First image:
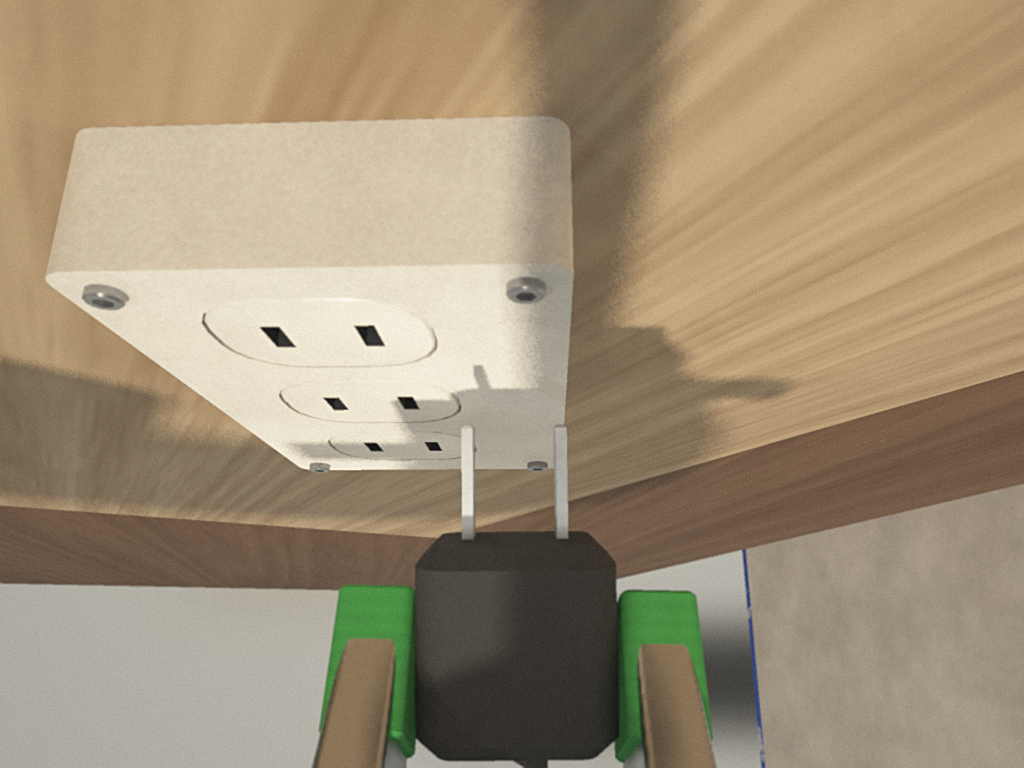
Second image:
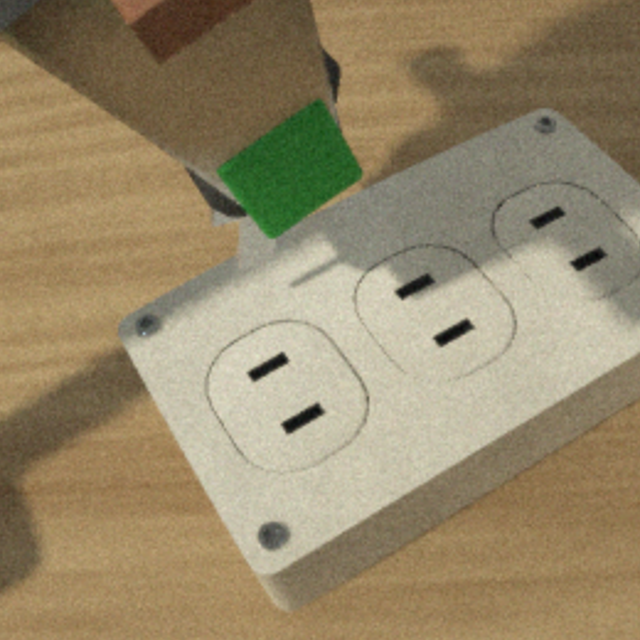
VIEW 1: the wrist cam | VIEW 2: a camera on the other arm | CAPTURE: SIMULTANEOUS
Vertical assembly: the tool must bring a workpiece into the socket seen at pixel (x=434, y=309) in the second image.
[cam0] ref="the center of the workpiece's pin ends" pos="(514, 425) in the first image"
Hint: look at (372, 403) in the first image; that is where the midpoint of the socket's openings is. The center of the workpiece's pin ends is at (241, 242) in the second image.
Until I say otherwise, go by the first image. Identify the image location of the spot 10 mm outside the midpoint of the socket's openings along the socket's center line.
(368, 459)
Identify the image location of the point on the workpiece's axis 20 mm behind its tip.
(515, 570)
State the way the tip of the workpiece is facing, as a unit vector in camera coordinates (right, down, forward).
[-0.01, -1.00, 0.06]
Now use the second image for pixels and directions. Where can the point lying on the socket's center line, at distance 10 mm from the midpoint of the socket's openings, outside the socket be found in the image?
(432, 274)
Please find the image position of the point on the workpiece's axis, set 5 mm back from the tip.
(242, 221)
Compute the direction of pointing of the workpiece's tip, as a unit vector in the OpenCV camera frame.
[-0.19, 0.54, 0.82]
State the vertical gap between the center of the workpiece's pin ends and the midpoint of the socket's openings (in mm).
10.8
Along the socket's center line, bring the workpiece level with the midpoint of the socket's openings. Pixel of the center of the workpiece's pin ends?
(252, 279)
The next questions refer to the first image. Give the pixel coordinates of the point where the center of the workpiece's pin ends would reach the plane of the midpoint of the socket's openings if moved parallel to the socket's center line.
(514, 352)
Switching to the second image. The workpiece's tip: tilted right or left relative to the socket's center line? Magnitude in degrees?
14 deg left
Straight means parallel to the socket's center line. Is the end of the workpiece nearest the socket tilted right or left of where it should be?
left
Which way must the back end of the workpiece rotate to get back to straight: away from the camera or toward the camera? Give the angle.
Toward the camera, 6°
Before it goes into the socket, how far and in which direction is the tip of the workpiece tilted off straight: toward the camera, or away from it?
6° toward the camera
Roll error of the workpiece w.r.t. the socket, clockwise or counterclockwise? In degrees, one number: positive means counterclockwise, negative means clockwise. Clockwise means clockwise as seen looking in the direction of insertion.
-2
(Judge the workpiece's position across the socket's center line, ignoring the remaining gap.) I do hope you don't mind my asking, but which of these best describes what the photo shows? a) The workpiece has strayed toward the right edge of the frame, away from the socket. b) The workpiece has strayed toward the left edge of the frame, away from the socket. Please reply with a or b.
b
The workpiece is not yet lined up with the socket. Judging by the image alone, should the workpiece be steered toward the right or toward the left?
Toward the right
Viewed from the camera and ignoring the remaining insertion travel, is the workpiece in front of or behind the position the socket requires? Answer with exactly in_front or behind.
behind
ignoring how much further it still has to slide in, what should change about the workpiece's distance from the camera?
make it closer
